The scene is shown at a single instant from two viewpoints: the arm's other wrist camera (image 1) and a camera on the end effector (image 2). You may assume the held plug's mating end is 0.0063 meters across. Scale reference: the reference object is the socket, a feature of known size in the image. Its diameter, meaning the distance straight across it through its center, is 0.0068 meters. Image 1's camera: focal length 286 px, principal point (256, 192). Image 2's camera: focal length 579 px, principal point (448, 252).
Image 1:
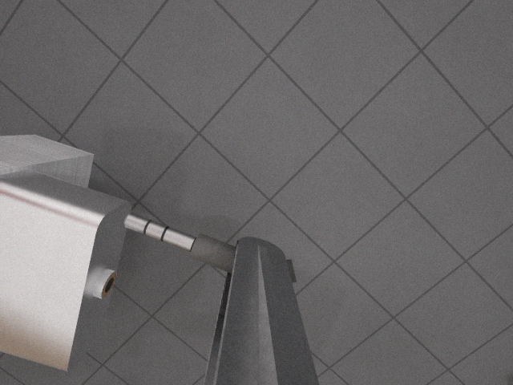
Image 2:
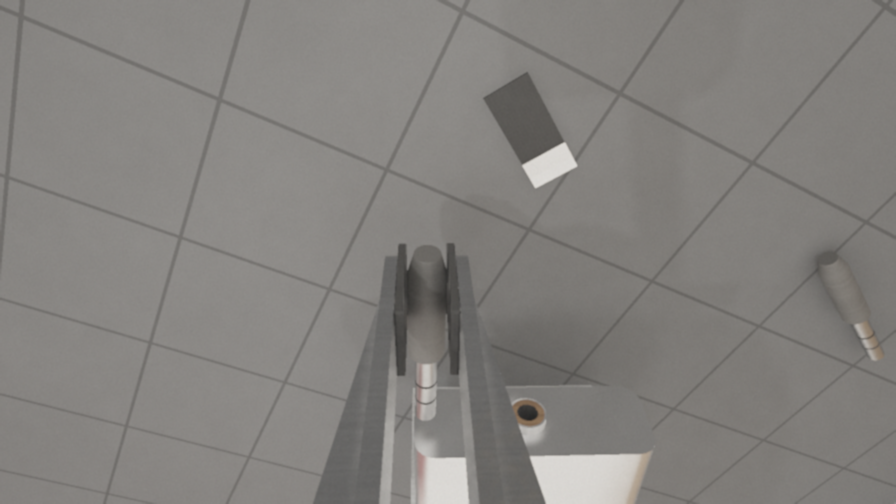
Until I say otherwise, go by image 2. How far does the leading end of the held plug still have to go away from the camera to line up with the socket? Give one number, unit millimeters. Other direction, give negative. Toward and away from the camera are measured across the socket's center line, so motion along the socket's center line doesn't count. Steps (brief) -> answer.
Image 2: tip at (425, 413), socket at (527, 412)
Image 1: tip at (127, 219), socket at (109, 284)
Let g be the gap along the axis, d the offset away from image 2's camera, and s the offset to the right in image 2
s ≈ -32.2 mm
In image 2 it looks -6.1 mm out along the axis: 0.66 g + 0.75 d + 0.1 s = -6.1
In image 1 it looks -4.9 mm out along the axis: 0.96 g + 0.25 d + 0.15 s = -4.9
Solving: g = 1.2 mm, d = -4.9 mm
Answer: 4.9

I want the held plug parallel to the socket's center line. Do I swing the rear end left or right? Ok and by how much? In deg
1 degree left

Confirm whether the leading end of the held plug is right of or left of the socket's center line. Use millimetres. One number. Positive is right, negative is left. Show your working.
Tip at (425, 413), socket at (527, 412)
Gap along the axis ≈ 1.3 mm
Pushed straight in, it lands at (425, 416)
Its miss has a component of 101.8 px left
Scale that way ≈ 3.16 px/mm
Offset = 101.8 / 3.16 = 32.2 mm
Answer: -32.2

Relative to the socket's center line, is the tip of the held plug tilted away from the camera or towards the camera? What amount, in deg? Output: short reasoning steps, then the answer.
If it were straight, the held plug would be seen about 40° from end-on
It's seen about 35° from end-on
Its rear end leans 40 - 35 = 5° towards the camera, so its tip points away from the camera
Answer: 5 degrees away
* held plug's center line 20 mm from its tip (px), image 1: (172, 236)
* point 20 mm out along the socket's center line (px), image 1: (153, 298)
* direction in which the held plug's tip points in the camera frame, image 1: [-0.94, -0.35, 0.04]
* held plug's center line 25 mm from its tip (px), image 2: (426, 361)
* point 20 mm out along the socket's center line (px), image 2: (534, 367)
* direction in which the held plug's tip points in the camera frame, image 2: [-0.03, 0.77, 0.63]
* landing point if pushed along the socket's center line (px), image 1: (124, 218)
